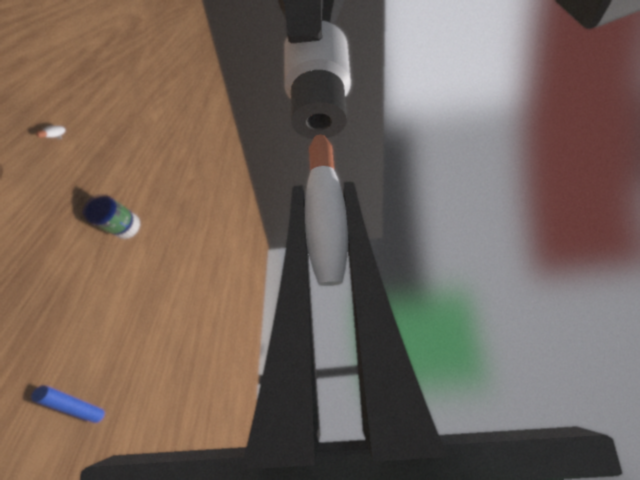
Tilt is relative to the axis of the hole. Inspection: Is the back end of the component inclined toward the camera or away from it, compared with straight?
The back end is inclined 3° away from the camera.
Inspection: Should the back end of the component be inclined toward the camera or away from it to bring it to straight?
The back end should be inclined 3° toward the camera.
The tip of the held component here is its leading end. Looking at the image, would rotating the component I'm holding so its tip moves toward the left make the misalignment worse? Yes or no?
Yes
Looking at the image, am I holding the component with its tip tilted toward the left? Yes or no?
Yes
